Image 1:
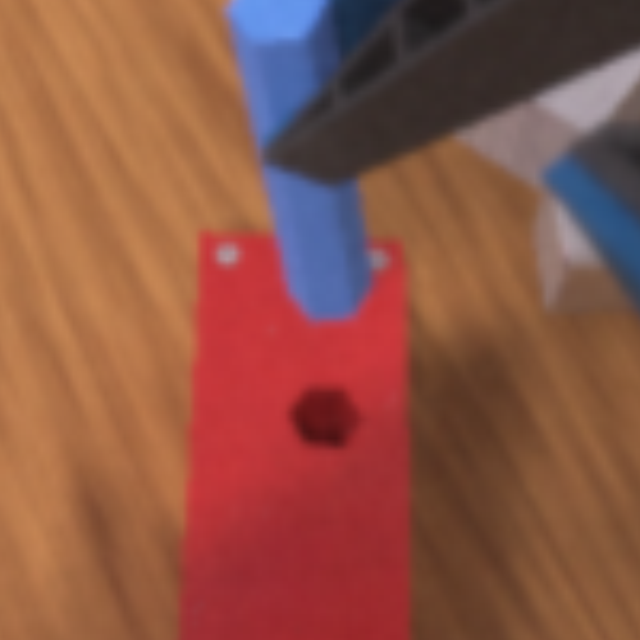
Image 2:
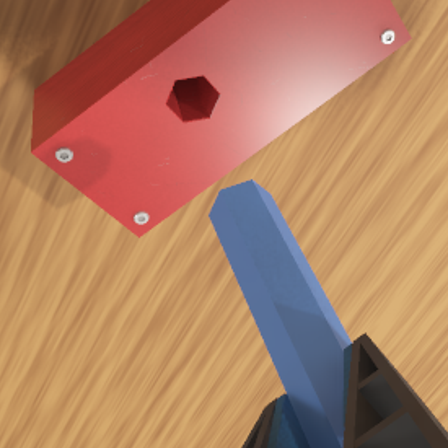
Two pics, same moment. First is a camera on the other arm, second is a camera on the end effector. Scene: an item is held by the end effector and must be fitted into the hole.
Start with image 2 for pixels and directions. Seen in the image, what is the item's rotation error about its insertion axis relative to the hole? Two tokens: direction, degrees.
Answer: anticlockwise 4
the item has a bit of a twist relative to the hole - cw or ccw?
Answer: ccw
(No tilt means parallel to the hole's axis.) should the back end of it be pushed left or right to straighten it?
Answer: left
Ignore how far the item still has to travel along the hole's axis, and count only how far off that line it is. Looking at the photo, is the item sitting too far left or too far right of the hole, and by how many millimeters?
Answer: Too far right, 2 mm
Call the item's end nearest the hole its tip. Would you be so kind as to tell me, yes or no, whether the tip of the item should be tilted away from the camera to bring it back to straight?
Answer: Yes
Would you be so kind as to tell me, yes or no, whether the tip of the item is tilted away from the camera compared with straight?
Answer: No
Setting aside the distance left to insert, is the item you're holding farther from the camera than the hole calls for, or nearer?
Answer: Farther
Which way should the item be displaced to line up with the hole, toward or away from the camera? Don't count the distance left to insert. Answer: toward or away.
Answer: toward
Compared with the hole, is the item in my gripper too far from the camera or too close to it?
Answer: It's too far from the camera.
